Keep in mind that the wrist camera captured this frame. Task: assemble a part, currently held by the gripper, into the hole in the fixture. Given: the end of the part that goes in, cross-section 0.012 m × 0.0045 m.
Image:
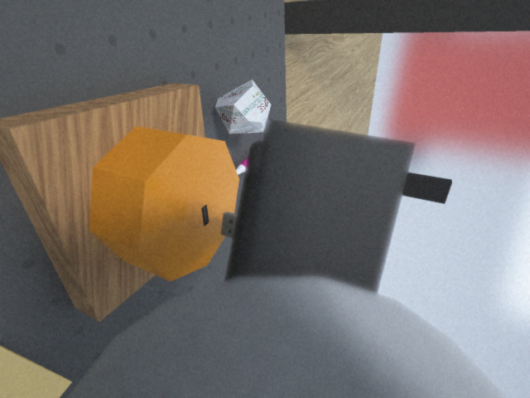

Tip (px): (224, 223)
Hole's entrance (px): (205, 215)
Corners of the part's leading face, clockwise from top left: (223, 212), (227, 211), (225, 232), (220, 234)
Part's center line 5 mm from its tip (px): (231, 225)
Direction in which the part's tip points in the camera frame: [-0.88, -0.23, 0.41]
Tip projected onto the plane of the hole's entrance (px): (203, 216)
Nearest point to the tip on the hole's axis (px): (225, 221)
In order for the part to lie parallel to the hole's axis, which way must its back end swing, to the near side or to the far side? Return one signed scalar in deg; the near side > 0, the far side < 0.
0
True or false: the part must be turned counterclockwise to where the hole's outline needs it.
True
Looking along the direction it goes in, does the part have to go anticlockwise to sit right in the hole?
Yes
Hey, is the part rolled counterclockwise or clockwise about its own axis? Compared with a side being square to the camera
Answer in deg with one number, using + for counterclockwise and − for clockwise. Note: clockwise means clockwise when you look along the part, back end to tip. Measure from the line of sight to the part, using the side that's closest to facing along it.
19
